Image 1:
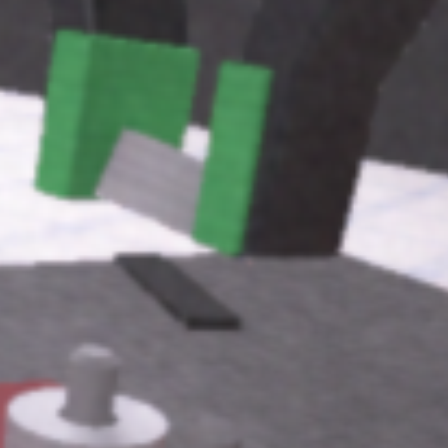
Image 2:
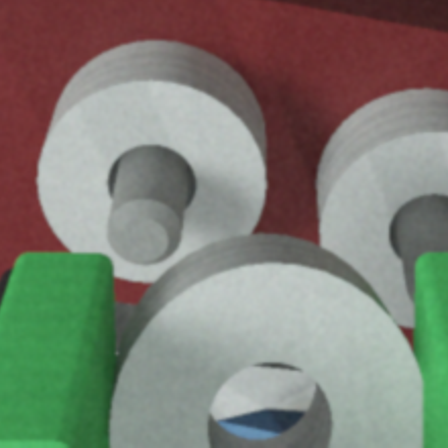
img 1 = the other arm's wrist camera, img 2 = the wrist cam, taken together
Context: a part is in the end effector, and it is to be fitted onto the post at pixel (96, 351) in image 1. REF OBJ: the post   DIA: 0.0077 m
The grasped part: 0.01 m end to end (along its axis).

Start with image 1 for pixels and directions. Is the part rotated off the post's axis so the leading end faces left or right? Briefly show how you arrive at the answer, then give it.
Leading end at [172, 230]
10 mm back along its center line: [201, 166]
If it were straight, that would be at [181, 161]
The difference has a component of 21.1 px right
At about 7.02 px/mm, that's 21.1 / 7.02 = 3.0 mm
Its tail end leans asin(3.0 / 10) = 17° that way, so its leading end points left
Answer: Left
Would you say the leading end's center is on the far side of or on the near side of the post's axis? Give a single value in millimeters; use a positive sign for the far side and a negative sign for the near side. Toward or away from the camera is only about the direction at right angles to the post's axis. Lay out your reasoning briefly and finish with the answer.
Image 1: leading end at [172, 230], post at [96, 351]
Image 2: leading end at [259, 380], post at [143, 240]
Let g be the gap along the axis, d the offset away from image 1's camera, and s the offset to the right in image 1
s ≈ 8.9 mm
In image 1 it looks 18.4 mm out along the axis: 0.96 g + 0.3 d - 0.01 s = 18.4
In image 2 it looks 11.5 mm across the axis (right is positive): -0.8 d + 0.6 s = 11.5
Solving: g = 21.7 mm, d = -7.7 mm
Answer: -7.7
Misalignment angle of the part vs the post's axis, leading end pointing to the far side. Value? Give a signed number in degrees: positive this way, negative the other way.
-11
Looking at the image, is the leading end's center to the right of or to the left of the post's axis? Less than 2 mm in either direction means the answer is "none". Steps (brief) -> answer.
Leading end at [172, 230], post at [96, 351]
Gap along the axis ≈ 21.7 mm
Pushed straight on, it lands at [153, 374]
Its miss has a component of 59.8 px right
Scale that way ≈ 6.7 px/mm
Offset = 59.8 / 6.7 = 8.9 mm
Answer: Right
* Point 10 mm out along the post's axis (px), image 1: [103, 288]
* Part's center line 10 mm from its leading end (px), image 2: [270, 425]
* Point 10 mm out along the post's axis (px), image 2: [133, 301]
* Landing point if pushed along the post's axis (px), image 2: [260, 233]
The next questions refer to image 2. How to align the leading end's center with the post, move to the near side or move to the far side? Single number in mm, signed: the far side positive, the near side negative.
1.7
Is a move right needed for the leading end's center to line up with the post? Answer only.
No
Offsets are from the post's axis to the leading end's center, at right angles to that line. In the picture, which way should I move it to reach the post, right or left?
left
